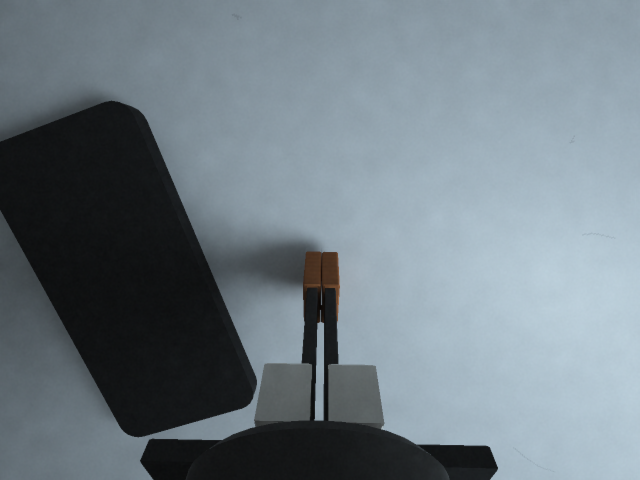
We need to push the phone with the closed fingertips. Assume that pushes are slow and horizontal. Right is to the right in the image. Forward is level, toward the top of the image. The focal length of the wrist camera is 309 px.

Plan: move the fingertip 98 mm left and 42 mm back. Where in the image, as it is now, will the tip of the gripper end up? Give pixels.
[137, 345]

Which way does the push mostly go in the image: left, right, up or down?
left

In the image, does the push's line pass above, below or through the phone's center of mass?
Below it

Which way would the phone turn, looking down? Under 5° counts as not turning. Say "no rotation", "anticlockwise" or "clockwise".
clockwise
